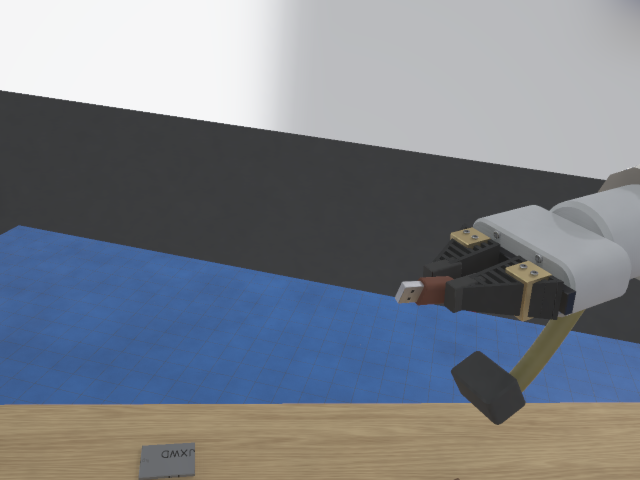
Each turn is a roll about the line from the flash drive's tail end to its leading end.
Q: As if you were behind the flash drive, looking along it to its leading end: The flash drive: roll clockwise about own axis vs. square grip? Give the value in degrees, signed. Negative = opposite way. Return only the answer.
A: -15.5
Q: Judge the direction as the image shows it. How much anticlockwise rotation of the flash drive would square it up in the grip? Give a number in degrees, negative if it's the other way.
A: 15.5
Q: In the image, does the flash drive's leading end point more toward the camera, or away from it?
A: Toward
